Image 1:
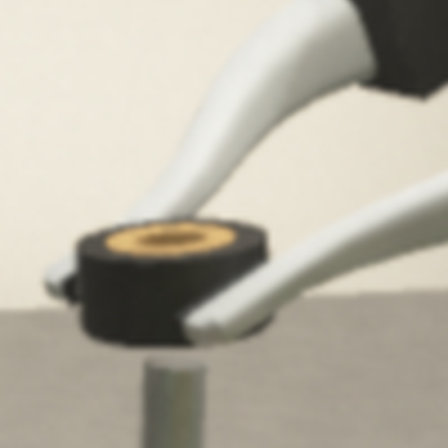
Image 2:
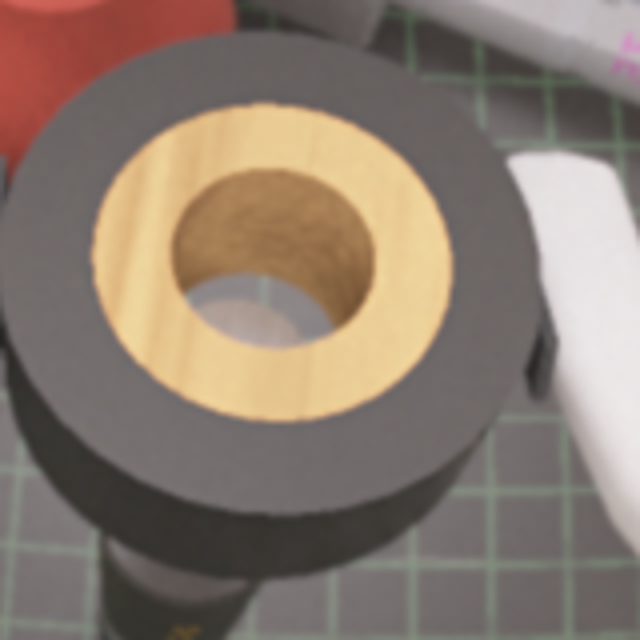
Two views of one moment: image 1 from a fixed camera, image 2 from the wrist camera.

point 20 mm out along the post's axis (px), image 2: [261, 276]
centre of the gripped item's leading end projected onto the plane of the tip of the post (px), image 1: [175, 362]
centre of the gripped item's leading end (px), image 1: [177, 327]
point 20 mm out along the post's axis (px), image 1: [181, 235]
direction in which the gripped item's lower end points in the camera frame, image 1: [0.09, 0.99, 0.10]
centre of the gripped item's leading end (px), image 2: [248, 355]
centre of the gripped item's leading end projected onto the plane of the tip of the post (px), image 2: [242, 377]
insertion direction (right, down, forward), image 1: [-0.03, 1.00, 0.07]

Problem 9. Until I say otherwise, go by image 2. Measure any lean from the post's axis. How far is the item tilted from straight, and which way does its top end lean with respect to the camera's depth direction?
7 degrees, top end away from the camera

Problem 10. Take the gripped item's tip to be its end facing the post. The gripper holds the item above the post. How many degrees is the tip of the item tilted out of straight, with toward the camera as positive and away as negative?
+7°
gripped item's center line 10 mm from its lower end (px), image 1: [172, 264]
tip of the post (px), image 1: [175, 362]
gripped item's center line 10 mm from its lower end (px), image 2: [266, 287]
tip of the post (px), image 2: [235, 371]
